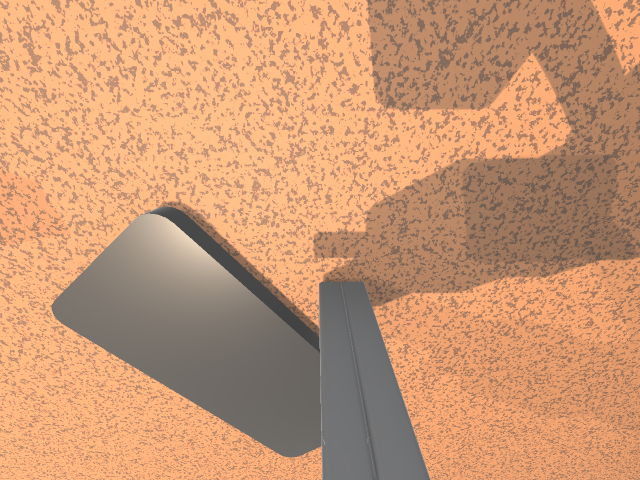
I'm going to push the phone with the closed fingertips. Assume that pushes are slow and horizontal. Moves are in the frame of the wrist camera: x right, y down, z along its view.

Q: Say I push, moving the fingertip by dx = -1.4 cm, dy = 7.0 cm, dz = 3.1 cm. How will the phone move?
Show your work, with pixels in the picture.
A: The push goes from (340, 302) to (311, 410).
In the picture, it goes mostly down.
The center of mass is at (244, 362).
The push's line passes right of the center of mass.
Pushing down, right of the center of mass, turns it clockwise.
Answer: It slides, and turns clockwise by about 30° (seen from above).
